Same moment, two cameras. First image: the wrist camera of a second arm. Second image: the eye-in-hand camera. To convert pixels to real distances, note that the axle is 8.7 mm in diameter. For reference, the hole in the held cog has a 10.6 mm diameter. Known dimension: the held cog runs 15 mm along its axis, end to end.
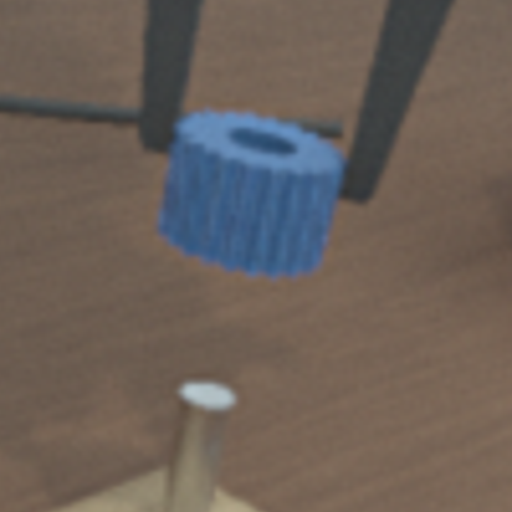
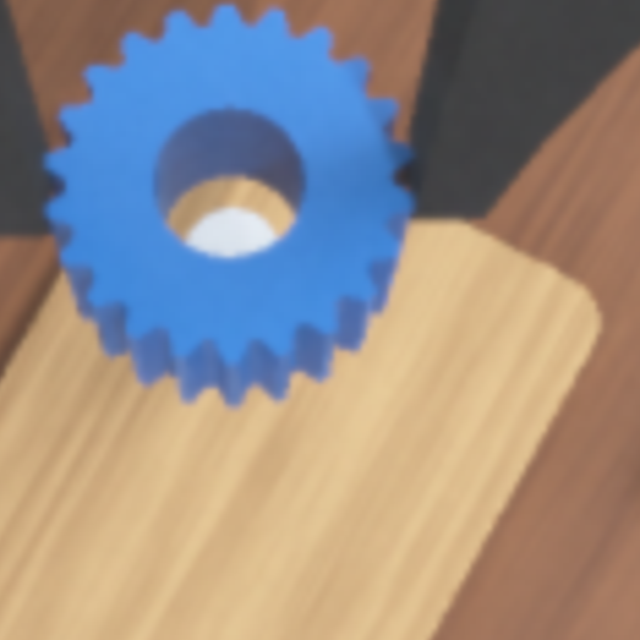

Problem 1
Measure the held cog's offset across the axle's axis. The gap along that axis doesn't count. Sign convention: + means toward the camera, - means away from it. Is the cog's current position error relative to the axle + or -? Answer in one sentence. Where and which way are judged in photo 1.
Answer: The error is +.
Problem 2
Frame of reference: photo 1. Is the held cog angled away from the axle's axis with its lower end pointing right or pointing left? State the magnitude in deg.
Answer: 2 degrees left
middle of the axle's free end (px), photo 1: (208, 394)
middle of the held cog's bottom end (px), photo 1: (239, 243)
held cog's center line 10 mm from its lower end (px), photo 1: (254, 176)
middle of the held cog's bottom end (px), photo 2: (231, 244)
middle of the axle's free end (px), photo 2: (232, 255)
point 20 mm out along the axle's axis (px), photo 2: (222, 190)
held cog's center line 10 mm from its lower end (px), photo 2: (229, 204)
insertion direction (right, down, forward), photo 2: [0.07, 0.09, 0.99]
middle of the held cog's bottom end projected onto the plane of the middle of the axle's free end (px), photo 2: (242, 327)
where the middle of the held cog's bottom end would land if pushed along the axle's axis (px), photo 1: (206, 412)
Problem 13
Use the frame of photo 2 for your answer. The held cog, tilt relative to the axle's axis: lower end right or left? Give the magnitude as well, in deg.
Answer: 2 degrees left
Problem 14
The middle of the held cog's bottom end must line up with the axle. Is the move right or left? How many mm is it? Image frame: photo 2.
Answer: 1 mm left
